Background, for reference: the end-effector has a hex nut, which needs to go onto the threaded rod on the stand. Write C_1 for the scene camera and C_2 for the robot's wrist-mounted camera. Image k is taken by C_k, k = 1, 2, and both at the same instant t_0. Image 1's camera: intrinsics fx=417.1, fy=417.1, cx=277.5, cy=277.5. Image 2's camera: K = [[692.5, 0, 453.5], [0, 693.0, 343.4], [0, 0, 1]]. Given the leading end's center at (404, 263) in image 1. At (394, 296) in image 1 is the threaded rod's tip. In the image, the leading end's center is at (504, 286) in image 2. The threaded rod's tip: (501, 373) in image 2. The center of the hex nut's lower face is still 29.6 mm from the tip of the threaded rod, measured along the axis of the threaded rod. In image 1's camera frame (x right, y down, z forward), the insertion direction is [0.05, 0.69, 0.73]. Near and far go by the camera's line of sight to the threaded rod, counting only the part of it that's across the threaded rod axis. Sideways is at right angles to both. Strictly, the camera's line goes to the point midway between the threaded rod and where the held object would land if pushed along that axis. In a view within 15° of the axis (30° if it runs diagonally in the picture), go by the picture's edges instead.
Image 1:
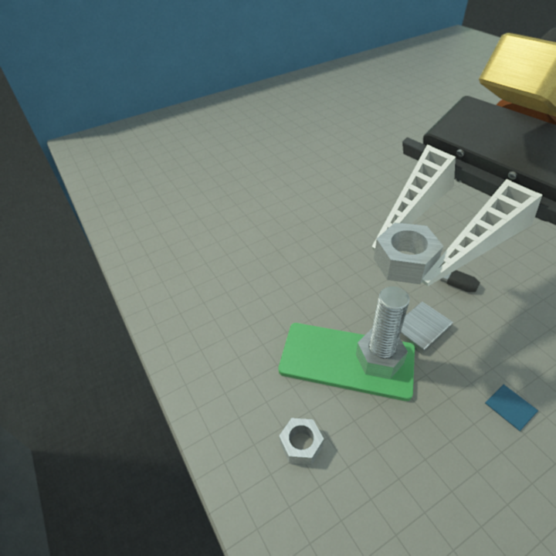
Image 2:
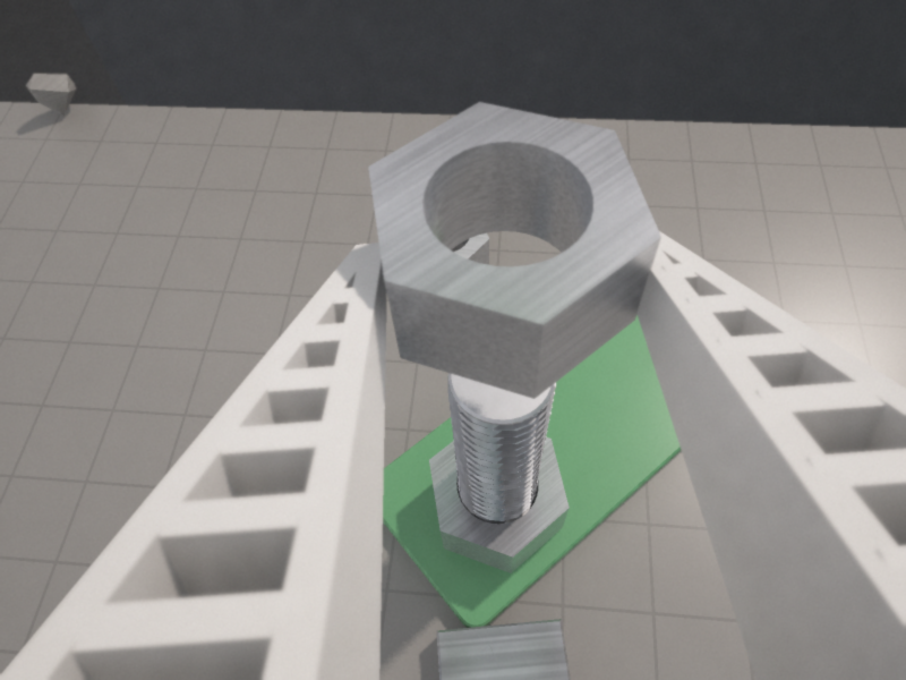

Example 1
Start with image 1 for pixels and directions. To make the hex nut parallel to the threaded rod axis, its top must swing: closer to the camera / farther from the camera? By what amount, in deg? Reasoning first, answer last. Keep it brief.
If it were straight, the hex nut would be seen about 47° from end-on
It's seen about 45° from end-on
Its top leans 47 - 45 = 2° closer to the camera, so its leading end points farther from the camera
So: Farther, 2°
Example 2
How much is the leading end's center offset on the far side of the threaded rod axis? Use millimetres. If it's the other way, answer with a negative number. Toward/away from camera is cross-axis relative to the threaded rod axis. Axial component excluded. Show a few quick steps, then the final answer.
Image 1: leading end at (404, 263), threaded rod at (394, 296)
Image 2: leading end at (504, 286), threaded rod at (501, 373)
Let g be the gap along the axis, d the offset away from image 1's camera, and s the offset to the right in image 1
s ≈ 1.2 mm
In image 1 it looks 21.1 mm out along the axis: 0.67 g + 0.74 d = 21.1
In image 2 it looks 12.3 mm out along the axis: 0.48 g - 0.7 d - 0.53 s = 12.3
Solving: g = 29.5 mm, d = 1.8 mm
So: +1.8
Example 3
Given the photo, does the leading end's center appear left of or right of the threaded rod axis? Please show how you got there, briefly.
Leading end at (404, 263), threaded rod at (394, 296)
Gap along the axis ≈ 29.6 mm
Pushed straight on, it lands at (396, 295)
Its miss has a component of 2.0 px right
Scale that way ≈ 1.59 px/mm
Offset = 2.0 / 1.59 = 1.3 mm
So: Right
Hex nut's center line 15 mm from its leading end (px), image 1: (408, 244)
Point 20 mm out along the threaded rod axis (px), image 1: (399, 275)
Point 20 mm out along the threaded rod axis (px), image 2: (503, 311)
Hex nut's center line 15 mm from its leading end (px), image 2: (507, 211)
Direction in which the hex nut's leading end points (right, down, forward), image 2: [0.04, 0.54, 0.84]
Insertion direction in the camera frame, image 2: [0.04, 0.51, 0.86]
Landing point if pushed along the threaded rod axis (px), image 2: (501, 383)
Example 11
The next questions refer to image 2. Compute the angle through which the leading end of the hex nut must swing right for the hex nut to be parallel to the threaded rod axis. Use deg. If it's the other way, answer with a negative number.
0
